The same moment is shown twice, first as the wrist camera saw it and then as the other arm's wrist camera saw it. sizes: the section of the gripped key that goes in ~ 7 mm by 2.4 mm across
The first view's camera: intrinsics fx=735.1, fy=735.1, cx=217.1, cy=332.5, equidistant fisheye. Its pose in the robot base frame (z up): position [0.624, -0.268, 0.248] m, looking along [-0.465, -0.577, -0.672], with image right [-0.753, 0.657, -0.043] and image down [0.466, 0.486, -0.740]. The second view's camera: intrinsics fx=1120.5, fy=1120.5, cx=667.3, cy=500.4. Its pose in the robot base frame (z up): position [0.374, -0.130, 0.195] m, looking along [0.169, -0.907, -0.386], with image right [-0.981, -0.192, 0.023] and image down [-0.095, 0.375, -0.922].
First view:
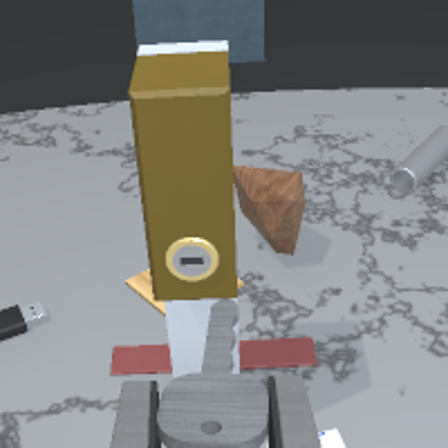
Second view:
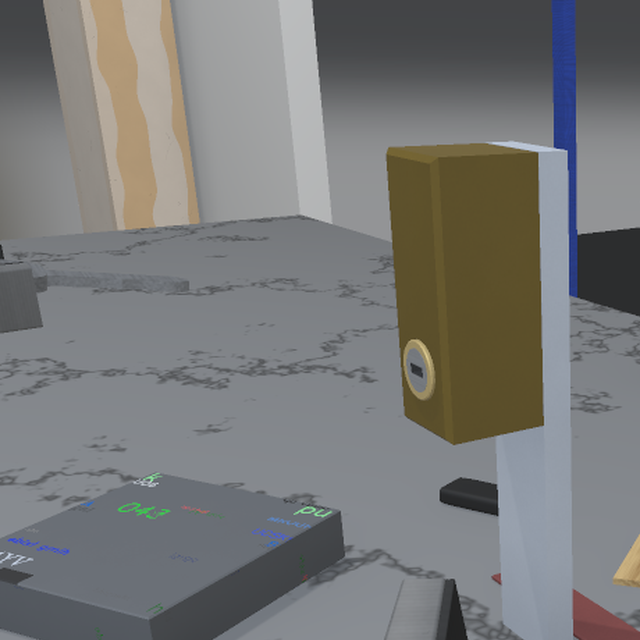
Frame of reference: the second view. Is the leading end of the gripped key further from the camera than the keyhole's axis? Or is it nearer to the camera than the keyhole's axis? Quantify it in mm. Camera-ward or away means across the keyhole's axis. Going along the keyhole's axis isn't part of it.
nearer, 20 mm
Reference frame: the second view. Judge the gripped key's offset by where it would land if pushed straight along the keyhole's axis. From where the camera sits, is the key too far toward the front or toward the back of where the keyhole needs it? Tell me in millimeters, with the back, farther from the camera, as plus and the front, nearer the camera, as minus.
-20 mm
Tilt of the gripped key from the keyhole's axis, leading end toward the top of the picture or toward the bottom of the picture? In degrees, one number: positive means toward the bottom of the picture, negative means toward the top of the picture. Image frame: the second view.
9
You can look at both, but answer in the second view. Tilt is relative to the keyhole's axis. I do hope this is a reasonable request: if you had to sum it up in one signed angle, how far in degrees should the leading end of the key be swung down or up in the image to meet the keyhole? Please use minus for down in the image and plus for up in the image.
+9°
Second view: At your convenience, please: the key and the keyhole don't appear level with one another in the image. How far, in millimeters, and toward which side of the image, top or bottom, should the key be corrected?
Toward the bottom, 30 mm
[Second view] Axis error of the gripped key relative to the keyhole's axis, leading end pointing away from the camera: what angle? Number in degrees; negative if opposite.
-2
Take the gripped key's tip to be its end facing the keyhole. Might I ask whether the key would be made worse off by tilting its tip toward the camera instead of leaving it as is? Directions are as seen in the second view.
Yes
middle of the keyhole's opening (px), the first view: (191, 261)
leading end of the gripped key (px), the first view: (227, 302)
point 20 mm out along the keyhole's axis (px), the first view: (190, 298)
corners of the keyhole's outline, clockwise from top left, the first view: (180, 257), (203, 256), (203, 264), (180, 265)
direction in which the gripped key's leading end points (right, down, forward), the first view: [0.07, -0.55, 0.83]
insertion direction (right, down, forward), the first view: [-0.01, -0.67, 0.74]
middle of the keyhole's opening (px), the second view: (416, 370)
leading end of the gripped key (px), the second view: (188, 285)
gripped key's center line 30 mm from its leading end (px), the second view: (46, 278)
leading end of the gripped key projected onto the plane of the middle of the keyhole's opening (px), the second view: (428, 259)
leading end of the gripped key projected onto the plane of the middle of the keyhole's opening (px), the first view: (223, 170)
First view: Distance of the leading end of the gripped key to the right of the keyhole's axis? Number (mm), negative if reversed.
10
